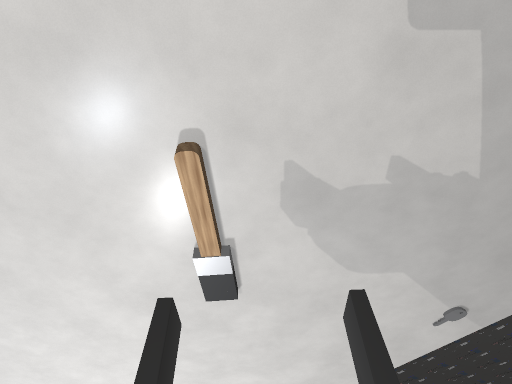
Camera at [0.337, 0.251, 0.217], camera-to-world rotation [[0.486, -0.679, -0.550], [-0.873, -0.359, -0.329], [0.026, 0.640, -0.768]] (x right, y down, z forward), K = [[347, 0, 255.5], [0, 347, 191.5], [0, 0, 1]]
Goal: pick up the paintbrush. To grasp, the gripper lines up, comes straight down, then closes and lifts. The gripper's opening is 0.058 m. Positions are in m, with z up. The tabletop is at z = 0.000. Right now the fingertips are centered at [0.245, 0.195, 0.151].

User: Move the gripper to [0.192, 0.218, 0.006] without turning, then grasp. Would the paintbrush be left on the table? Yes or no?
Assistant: No
